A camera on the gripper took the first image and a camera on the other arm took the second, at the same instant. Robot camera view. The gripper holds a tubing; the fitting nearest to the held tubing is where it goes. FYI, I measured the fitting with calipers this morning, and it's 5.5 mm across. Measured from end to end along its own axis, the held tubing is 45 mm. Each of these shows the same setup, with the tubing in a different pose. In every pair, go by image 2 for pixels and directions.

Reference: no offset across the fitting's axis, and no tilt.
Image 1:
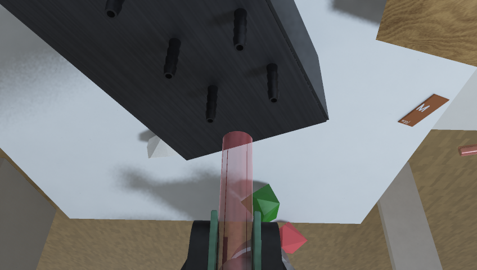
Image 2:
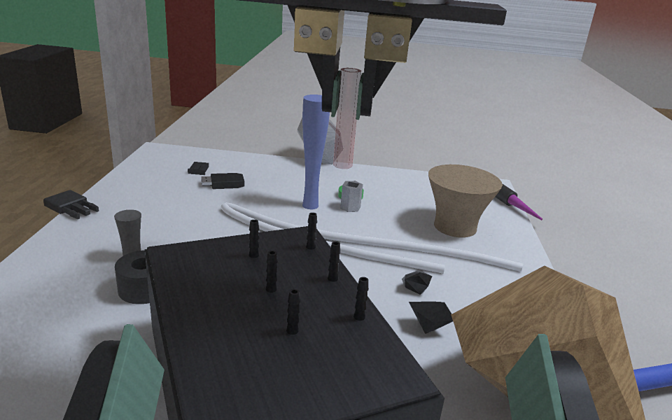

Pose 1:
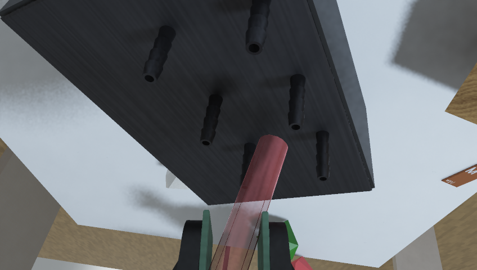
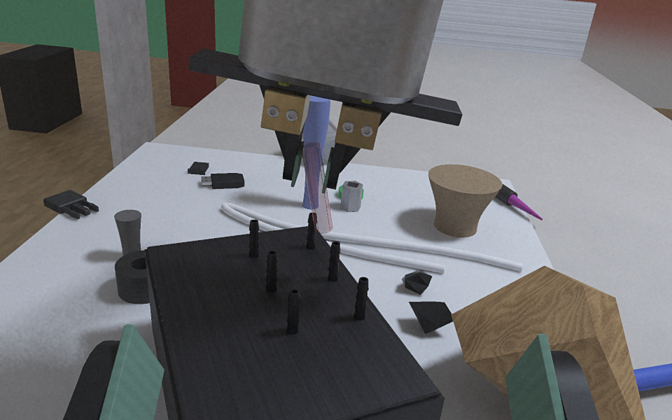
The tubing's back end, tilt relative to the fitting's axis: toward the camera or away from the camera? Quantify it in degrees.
away, 1°
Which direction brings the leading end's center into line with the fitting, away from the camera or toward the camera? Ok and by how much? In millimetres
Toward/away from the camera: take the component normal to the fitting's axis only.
toward, 0.2 mm
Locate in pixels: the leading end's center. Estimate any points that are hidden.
(324, 229)
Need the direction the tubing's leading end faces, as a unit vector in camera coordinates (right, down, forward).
[0.13, 0.89, 0.43]

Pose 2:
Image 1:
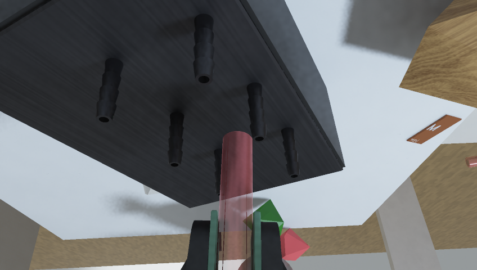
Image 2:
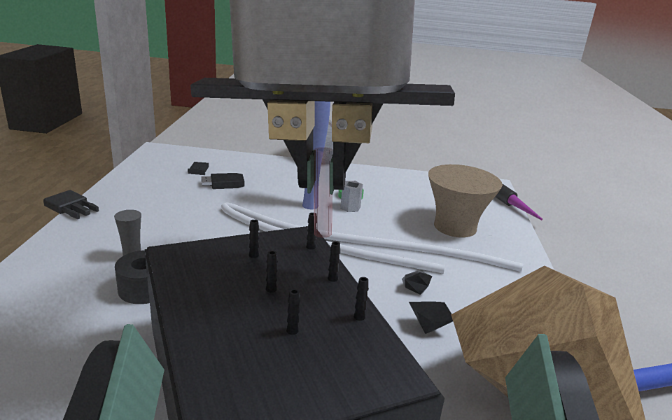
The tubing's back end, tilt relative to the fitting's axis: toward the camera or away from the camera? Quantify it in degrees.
away, 4°
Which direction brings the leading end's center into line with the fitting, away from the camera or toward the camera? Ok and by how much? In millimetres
toward, 4.5 mm
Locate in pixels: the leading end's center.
(323, 234)
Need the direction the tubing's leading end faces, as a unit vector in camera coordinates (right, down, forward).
[-0.02, 0.92, 0.38]

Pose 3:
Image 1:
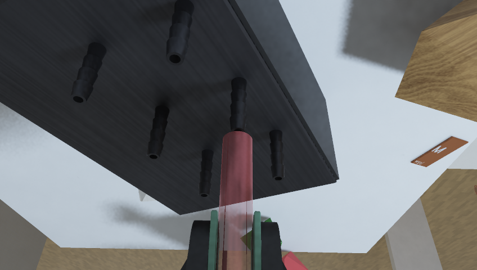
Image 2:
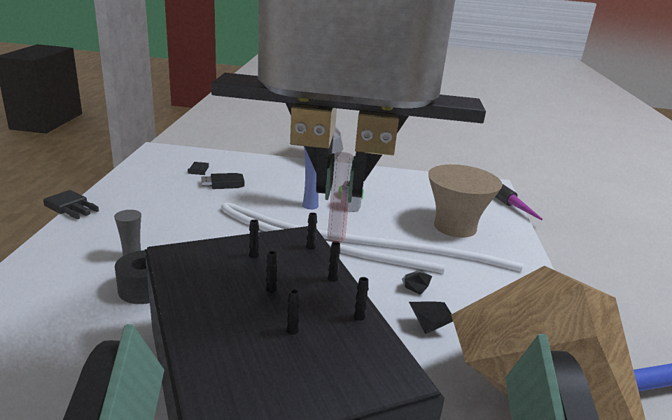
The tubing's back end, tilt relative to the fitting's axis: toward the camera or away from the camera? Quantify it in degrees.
0°
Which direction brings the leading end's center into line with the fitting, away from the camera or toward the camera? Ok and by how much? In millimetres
toward, 0.1 mm
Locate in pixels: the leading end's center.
(336, 238)
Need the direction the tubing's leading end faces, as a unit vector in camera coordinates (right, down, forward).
[-0.08, 0.89, 0.45]
